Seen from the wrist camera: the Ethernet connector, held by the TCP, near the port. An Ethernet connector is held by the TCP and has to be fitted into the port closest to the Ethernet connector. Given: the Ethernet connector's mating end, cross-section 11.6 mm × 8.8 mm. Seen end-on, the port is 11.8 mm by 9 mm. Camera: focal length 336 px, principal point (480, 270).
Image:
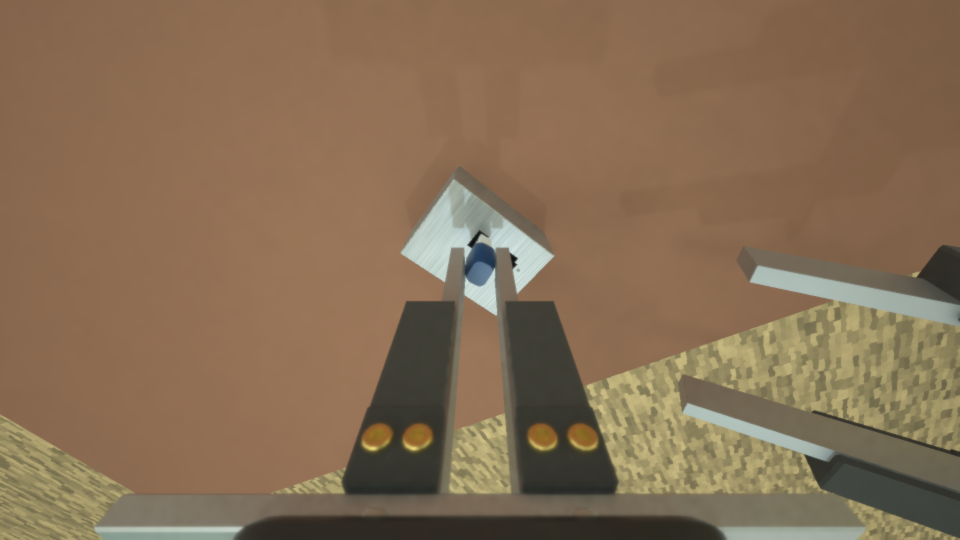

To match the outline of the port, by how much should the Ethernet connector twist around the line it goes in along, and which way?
Clockwise, 8.4°.
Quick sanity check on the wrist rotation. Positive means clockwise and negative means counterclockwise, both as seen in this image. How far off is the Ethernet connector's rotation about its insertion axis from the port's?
-8.4°
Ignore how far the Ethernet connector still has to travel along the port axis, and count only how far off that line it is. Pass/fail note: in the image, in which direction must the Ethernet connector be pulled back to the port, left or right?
Left
